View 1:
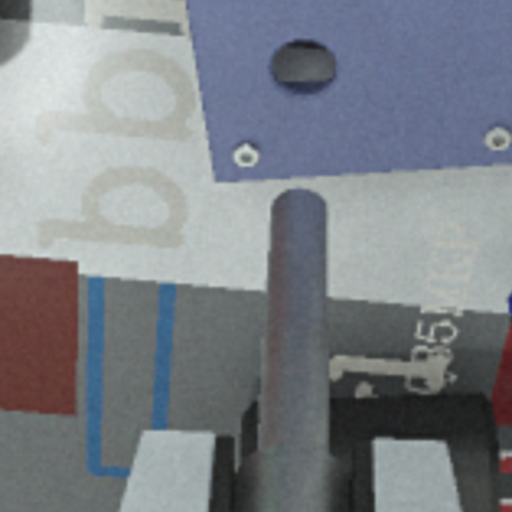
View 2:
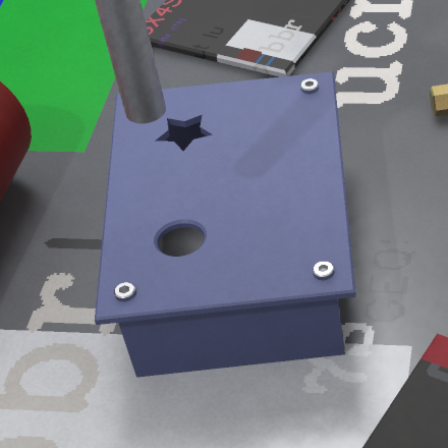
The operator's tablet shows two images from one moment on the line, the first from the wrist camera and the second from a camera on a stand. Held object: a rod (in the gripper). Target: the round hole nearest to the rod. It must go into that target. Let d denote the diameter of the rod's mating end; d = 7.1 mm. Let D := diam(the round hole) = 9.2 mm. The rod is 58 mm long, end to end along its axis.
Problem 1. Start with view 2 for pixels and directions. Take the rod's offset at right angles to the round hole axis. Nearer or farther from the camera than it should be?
nearer
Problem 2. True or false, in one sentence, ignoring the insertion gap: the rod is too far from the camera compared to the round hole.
False, it is not too far from the camera.
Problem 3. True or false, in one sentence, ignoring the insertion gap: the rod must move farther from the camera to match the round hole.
True, it must move farther from the camera.
